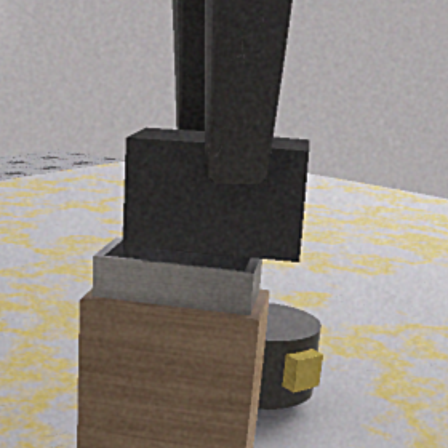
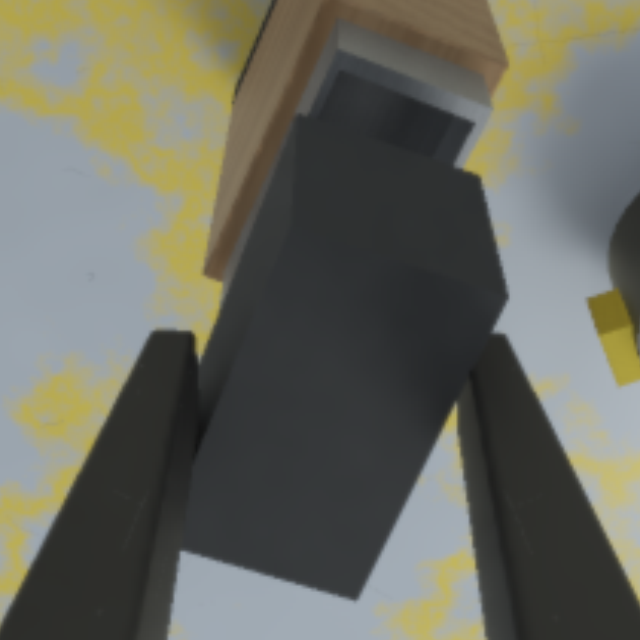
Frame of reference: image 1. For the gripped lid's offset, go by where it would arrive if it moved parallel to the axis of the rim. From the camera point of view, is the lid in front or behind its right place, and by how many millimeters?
In front, 1.3 mm
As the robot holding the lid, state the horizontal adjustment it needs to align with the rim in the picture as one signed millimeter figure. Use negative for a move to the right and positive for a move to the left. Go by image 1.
+11.1 mm
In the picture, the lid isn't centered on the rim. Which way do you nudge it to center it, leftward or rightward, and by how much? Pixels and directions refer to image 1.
Leftward, 11.1 mm
